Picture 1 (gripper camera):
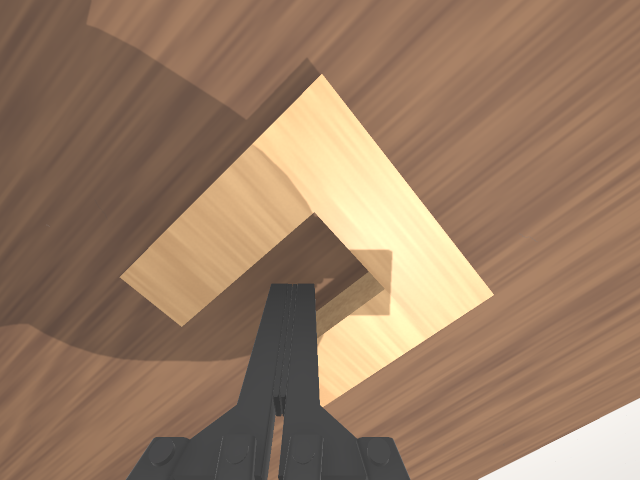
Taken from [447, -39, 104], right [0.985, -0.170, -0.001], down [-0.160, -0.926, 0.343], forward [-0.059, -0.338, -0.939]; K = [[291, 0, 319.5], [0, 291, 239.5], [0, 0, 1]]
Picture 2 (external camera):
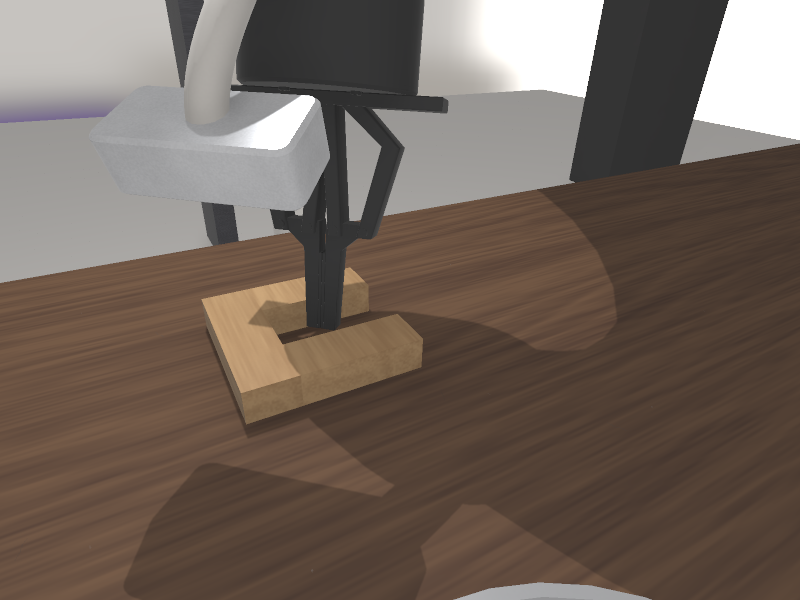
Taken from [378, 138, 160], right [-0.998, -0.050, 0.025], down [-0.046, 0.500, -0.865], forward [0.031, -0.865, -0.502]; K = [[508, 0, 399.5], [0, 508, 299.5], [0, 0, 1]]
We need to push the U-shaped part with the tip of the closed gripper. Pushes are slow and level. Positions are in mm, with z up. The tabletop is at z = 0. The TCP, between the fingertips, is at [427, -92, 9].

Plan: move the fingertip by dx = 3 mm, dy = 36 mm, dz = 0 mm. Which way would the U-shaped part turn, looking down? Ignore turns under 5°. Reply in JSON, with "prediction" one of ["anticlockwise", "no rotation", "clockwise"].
{"prediction": "clockwise"}

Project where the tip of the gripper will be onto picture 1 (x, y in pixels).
[281, 196]

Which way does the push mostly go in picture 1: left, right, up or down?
up

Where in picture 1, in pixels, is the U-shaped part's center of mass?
[320, 265]

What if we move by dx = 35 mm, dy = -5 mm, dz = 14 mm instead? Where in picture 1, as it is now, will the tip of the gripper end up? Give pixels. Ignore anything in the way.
[396, 313]

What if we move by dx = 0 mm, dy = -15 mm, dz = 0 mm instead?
[301, 326]
